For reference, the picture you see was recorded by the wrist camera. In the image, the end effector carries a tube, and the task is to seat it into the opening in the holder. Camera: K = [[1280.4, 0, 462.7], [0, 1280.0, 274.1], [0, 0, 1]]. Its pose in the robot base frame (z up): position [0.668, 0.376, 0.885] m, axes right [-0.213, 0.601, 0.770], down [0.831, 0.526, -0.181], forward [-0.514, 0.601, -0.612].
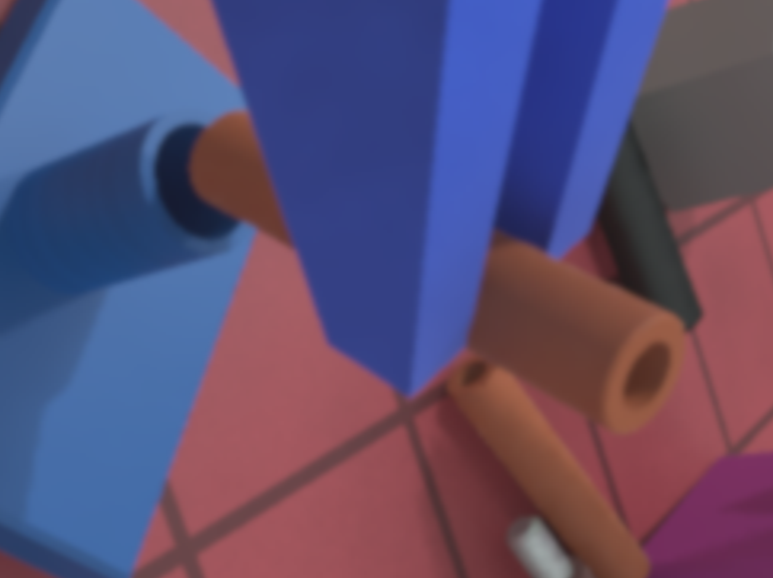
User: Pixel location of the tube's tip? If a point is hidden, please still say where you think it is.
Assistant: (232, 158)

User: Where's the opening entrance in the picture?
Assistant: (202, 181)

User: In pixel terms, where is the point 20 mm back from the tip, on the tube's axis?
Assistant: (388, 240)

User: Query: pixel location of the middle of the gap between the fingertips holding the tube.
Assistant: (463, 297)

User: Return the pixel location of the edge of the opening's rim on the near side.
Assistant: (158, 197)

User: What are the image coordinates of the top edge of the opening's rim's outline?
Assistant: (181, 124)

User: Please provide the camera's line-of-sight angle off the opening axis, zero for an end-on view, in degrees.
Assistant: 42.4

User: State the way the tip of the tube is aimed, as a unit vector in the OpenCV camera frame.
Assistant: [-0.70, -0.37, 0.61]

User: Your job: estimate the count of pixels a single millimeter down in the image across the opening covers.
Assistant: 11.6

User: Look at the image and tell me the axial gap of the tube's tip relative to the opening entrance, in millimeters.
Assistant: 3.7

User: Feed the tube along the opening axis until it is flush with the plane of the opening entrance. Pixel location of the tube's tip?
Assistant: (205, 168)

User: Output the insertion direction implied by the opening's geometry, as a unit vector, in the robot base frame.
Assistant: [0.00, 0.00, -1.00]

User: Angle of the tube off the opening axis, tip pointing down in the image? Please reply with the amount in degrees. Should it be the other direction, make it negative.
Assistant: -29.4

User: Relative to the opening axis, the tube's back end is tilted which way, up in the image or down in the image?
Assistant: Down

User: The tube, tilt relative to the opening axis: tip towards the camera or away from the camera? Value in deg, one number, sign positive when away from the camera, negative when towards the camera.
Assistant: 13.5

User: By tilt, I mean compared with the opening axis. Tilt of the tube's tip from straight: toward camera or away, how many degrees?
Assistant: Away, 13.5°

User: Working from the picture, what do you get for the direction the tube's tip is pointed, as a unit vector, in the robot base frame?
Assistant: [-0.47, -0.25, -0.85]

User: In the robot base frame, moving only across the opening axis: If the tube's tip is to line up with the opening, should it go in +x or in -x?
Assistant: +x

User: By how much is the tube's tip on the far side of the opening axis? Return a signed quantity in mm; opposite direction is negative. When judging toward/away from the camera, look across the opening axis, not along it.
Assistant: 0.8

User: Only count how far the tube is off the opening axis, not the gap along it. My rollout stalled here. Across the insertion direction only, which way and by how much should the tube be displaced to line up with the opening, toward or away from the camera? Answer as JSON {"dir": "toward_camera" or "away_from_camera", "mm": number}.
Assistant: {"dir": "toward_camera", "mm": 0.8}

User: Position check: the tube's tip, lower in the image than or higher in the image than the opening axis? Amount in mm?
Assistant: 1.0 mm higher

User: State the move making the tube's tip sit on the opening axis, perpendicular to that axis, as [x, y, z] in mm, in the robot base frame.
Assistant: [1.3, 0.3, 0.0]
